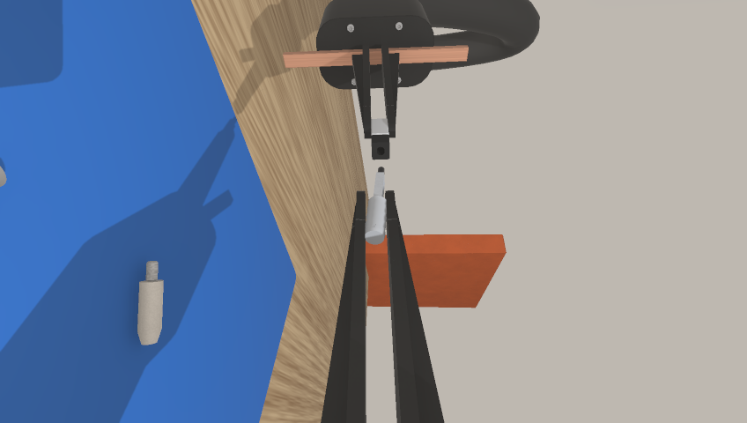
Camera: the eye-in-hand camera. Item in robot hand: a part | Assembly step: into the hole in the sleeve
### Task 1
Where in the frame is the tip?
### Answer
(381, 170)
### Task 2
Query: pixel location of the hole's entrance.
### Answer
(380, 151)
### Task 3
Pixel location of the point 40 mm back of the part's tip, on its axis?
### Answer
(374, 234)
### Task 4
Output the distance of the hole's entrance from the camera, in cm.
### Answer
17.1 cm
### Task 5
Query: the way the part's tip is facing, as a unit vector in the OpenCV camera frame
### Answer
[0.08, -0.71, 0.70]
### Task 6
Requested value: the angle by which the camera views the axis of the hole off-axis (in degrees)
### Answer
35 degrees
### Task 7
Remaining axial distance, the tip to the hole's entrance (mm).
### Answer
11.8 mm
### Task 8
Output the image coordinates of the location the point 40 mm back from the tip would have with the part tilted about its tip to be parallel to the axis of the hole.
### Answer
(384, 233)
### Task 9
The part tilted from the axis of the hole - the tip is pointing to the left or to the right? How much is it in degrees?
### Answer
right, 6 degrees
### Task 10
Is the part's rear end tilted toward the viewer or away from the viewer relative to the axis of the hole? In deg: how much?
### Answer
away, 1 degree
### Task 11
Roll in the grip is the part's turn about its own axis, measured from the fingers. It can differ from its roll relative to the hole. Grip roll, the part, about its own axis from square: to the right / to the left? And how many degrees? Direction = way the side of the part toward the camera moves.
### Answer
Unclear from this view: somewhere between 28 degrees left and 4 degrees right. A closer look or another angle would help.
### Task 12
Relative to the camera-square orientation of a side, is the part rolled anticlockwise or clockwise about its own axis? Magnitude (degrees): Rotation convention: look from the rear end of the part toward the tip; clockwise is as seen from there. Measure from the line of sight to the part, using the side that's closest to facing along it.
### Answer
Unclear from this view: probably between 12 degrees clockwise and 20 degrees anticlockwise. A closer look or another angle would help.
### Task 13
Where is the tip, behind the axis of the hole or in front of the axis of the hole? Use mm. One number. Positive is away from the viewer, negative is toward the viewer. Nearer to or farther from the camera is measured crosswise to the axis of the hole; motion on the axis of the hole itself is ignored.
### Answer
2.7
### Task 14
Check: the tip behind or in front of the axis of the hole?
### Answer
behind
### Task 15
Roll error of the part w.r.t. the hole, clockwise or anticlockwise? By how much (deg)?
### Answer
Hard to tell from this view: somewhere between 6 degrees clockwise and 26 degrees anticlockwise. A closer look or another angle would help.
